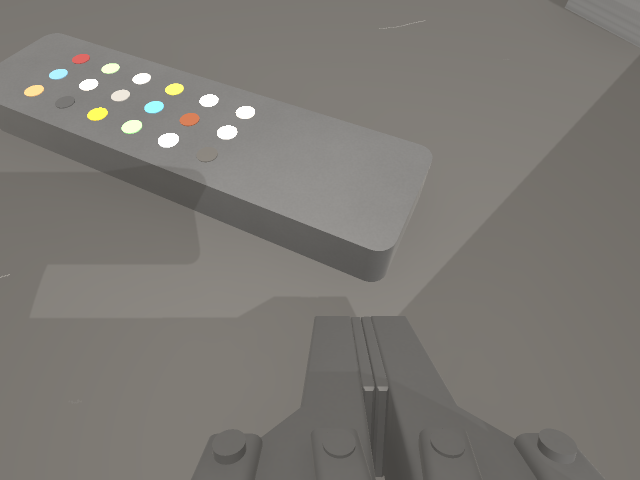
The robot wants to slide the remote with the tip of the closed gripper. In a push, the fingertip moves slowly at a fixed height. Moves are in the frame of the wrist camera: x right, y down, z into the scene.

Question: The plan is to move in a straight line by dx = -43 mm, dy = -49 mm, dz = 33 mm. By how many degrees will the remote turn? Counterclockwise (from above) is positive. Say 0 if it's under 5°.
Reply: 11
